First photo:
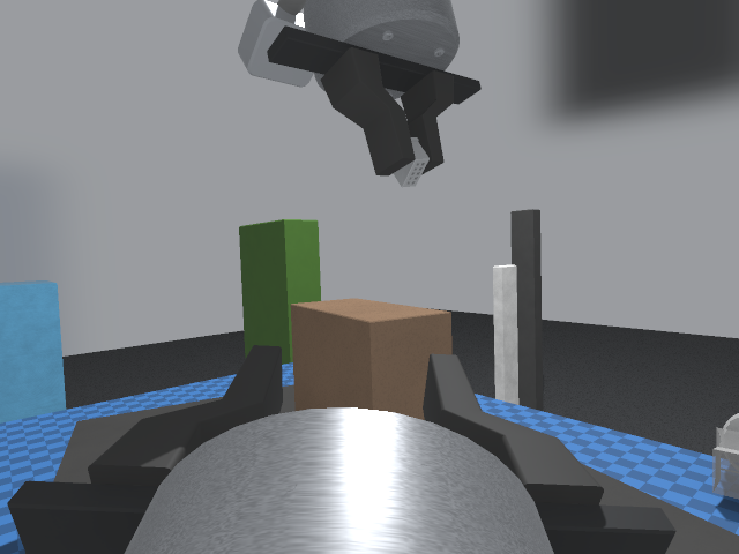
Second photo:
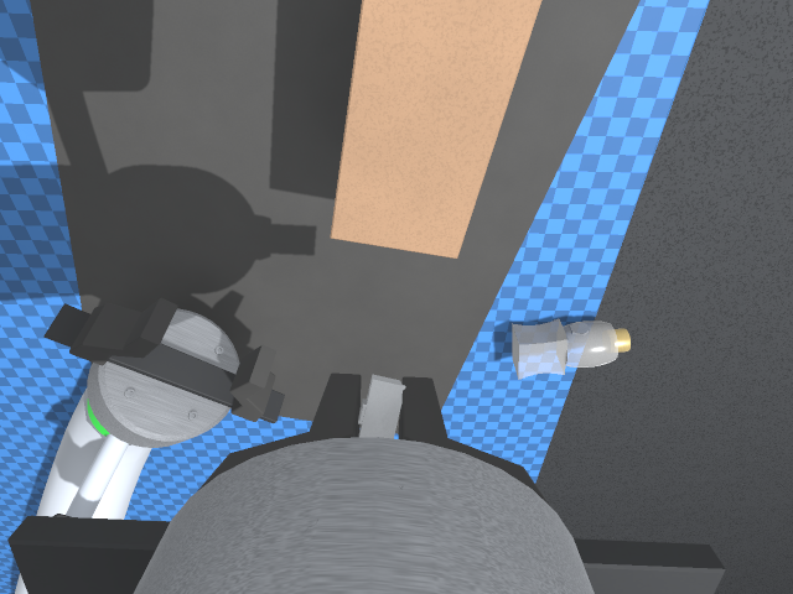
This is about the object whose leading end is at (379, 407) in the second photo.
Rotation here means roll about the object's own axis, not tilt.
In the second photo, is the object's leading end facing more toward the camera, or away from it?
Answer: Away
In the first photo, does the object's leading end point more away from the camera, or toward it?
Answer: Toward
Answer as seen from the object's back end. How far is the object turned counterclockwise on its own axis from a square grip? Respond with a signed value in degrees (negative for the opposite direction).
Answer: -10
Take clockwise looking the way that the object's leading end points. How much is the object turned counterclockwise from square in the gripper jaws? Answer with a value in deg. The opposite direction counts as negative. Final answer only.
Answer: -10
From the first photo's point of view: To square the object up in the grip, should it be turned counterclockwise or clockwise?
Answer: Clockwise
